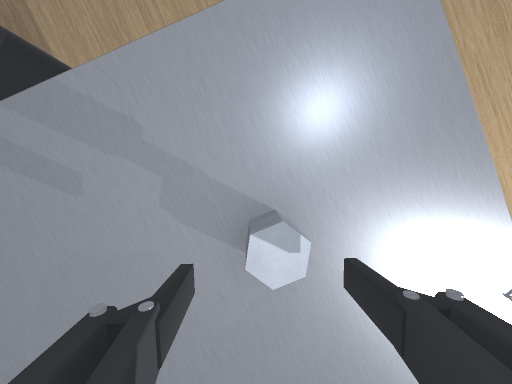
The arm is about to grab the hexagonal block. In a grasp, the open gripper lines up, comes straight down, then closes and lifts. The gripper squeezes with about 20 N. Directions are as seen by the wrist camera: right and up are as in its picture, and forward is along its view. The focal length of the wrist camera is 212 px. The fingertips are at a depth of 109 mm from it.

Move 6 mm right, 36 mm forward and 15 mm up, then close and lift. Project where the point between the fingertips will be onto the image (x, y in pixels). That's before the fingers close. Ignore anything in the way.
(275, 233)

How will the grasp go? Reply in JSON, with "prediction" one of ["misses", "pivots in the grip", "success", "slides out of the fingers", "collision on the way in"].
{"prediction": "success"}

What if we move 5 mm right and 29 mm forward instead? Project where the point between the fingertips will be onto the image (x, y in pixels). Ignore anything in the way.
(274, 258)

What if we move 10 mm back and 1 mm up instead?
(271, 281)
